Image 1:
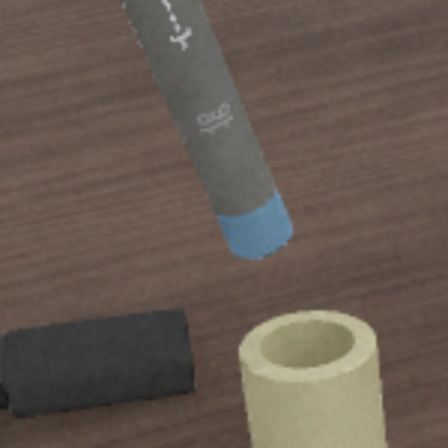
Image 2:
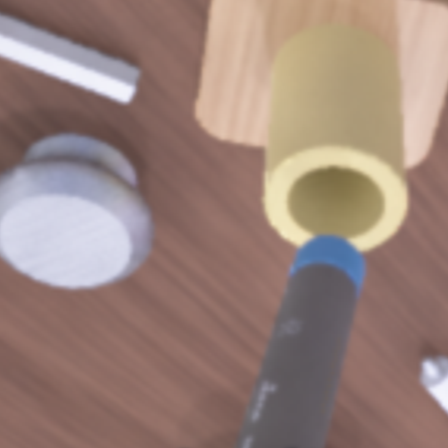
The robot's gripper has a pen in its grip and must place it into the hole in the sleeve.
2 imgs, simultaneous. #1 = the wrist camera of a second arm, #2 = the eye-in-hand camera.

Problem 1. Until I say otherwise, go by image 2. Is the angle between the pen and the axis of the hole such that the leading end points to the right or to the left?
Right

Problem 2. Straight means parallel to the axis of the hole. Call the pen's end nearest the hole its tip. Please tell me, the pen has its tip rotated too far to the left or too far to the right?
Too far to the right.

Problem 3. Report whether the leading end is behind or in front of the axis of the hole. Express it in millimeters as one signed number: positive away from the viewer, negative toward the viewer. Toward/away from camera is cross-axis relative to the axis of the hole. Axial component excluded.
-4.9

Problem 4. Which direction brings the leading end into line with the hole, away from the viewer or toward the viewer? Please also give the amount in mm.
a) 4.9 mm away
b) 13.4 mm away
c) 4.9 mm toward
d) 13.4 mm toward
a

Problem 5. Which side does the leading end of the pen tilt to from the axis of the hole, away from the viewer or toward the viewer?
Away

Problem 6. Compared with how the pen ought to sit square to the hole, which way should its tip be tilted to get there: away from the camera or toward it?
Toward it
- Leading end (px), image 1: [264, 243]
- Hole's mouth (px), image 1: [307, 343]
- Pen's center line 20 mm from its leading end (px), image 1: [218, 135]
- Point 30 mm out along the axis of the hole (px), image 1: [286, 177]
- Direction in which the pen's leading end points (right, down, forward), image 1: [0.26, 0.73, 0.64]
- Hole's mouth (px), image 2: [336, 204]
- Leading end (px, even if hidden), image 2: [331, 261]
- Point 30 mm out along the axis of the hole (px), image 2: [334, 338]
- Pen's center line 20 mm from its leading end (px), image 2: [310, 337]
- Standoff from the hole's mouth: 18.7 mm
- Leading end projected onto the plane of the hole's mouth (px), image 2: [332, 180]
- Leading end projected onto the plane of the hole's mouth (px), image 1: [277, 344]

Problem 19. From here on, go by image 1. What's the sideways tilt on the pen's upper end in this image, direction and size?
Left, 13°
